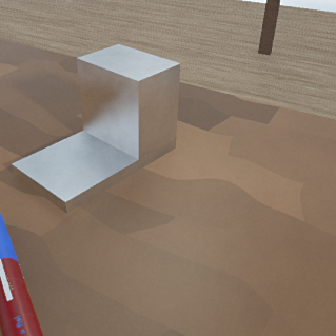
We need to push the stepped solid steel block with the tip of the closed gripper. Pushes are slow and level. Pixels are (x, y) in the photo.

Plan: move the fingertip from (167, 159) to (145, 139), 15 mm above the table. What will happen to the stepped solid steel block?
It slides, and turns counterclockwise by about 10° (seen from above).
